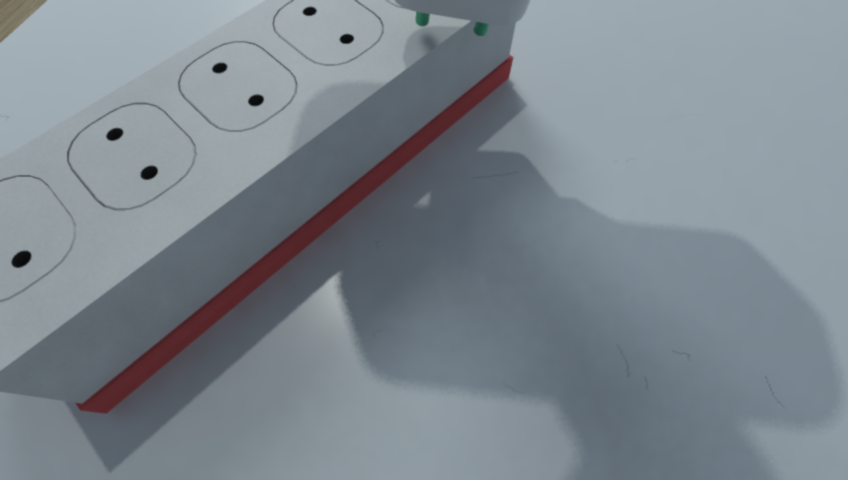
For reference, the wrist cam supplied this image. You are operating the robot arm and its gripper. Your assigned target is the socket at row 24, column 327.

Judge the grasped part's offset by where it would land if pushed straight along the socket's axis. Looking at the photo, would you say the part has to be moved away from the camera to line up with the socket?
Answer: Yes

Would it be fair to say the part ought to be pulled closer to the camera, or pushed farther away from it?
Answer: pushed

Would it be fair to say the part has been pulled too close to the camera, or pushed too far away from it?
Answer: pulled

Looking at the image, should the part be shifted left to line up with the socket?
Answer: Yes

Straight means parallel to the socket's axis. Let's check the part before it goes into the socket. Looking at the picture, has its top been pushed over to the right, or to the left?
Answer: Right

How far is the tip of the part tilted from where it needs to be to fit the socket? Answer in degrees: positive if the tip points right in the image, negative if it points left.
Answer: -5°

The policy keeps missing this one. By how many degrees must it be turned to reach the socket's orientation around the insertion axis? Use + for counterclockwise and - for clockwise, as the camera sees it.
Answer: -38°

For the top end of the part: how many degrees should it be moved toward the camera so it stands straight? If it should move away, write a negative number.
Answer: -10°

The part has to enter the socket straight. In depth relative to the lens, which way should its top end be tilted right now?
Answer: Away from the lens

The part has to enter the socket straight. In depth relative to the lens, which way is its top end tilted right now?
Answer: Toward the lens
